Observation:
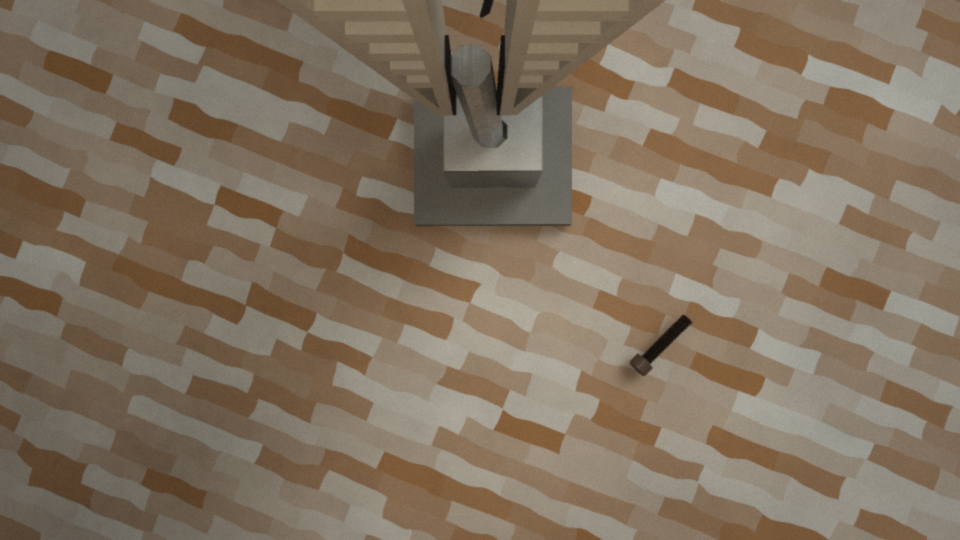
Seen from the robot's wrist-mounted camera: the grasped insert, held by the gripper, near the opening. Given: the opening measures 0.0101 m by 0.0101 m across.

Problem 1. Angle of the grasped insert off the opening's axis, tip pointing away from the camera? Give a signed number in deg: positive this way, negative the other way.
0
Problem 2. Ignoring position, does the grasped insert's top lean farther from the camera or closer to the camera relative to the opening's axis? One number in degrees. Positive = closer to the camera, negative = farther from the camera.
0
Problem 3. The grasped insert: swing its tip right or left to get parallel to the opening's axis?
Left
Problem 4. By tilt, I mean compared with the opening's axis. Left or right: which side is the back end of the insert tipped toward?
Left
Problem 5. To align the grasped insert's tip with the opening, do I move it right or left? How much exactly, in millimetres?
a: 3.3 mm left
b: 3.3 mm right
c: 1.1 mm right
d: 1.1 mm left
c
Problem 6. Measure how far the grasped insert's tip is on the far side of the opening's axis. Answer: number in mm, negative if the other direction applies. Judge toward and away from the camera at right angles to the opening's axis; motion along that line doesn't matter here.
-0.4
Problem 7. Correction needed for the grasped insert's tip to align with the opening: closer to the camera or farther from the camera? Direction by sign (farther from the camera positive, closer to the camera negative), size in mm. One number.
0.4
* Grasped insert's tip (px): (488, 132)
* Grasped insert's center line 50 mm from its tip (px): (471, 69)
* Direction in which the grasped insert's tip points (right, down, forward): [0.09, 0.01, 1.00]
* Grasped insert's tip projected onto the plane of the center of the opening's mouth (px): (488, 133)
